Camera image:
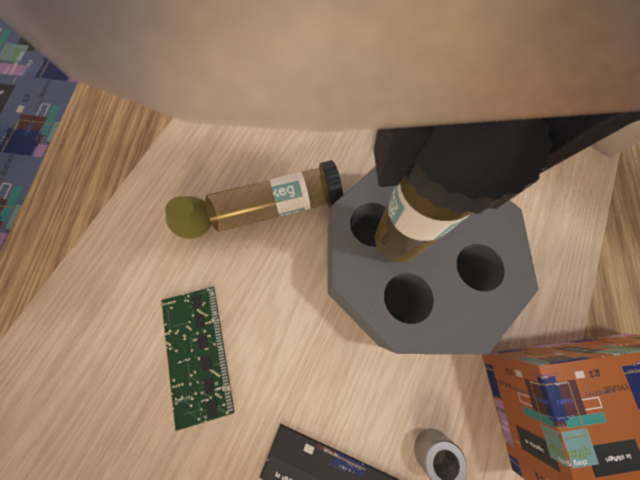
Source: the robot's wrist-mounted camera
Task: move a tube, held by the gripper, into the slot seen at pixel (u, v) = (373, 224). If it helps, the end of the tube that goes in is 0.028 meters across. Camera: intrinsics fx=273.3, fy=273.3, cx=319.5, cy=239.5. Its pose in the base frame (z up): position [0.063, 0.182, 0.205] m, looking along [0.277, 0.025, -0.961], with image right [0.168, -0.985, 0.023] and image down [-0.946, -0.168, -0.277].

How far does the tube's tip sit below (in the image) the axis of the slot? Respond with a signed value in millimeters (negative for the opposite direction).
12
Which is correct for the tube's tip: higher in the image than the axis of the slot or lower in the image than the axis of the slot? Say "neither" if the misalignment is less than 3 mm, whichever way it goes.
Lower
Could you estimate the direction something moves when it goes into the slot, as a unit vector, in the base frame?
[0.00, 0.00, -1.00]
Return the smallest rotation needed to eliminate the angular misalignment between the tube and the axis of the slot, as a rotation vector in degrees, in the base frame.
[5, 1, 0]
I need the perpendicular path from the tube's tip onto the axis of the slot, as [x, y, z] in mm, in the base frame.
[9.7, 14.6, 0.0]
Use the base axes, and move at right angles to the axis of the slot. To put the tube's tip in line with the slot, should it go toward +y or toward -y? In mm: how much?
15 mm +y
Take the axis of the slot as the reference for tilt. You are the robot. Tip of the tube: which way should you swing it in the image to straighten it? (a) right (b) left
b
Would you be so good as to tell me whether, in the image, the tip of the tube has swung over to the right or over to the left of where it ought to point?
It has swung 5.4° over to the right.
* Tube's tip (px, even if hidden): (399, 239)
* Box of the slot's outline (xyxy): [350, 202, 396, 246]
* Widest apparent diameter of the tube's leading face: 44 px
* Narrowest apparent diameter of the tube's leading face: 41 px
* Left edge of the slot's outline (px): (350, 224)
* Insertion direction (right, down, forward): [-0.02, 0.28, 0.96]
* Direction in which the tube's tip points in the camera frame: [0.07, 0.27, 0.96]
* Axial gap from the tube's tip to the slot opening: 8 mm
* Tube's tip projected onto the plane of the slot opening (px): (395, 242)
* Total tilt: 5.4°
